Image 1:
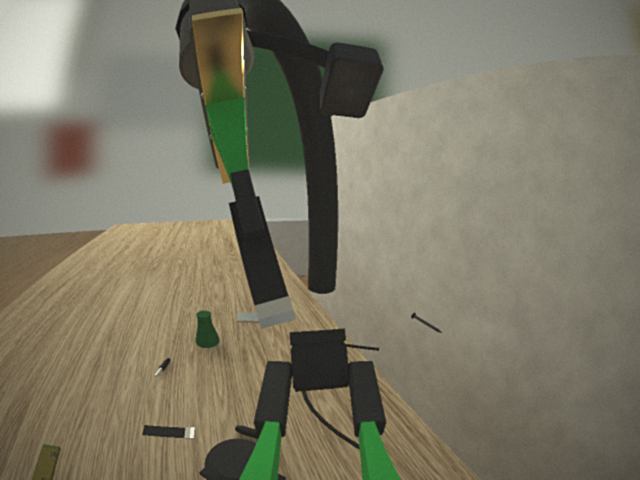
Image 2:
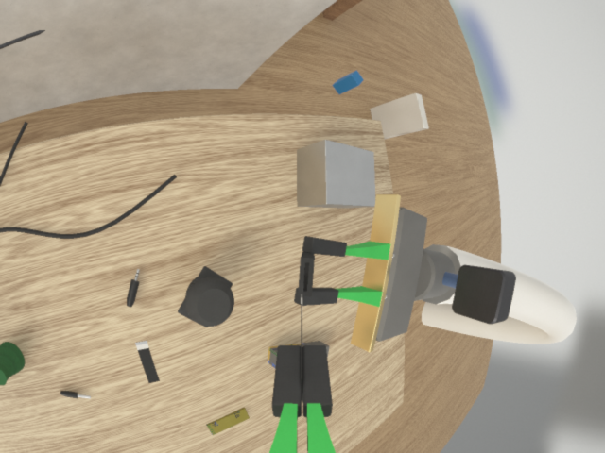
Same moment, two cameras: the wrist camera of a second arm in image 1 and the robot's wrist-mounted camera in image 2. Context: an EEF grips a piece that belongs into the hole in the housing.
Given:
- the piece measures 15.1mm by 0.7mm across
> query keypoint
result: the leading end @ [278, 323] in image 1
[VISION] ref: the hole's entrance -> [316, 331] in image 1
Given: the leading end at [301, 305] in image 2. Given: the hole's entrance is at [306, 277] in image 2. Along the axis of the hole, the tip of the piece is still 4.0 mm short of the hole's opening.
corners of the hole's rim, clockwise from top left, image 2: [305, 262], [309, 263], [306, 291], [303, 291]
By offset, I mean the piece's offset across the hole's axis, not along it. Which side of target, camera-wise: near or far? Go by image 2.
Far.
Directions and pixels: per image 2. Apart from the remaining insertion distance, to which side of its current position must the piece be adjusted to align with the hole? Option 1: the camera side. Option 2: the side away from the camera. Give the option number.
1
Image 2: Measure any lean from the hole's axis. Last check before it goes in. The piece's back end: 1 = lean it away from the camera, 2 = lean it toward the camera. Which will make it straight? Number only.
2
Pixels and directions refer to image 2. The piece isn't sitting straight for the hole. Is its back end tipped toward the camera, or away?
Away
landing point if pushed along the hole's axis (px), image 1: [279, 333]
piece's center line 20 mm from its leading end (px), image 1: [265, 278]
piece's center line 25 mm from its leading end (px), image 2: [301, 334]
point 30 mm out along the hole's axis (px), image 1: [311, 261]
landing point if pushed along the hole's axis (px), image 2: [302, 303]
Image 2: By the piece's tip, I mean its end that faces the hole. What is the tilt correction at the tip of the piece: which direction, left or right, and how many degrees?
Right, 4°
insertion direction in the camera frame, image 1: [0.08, 0.91, -0.40]
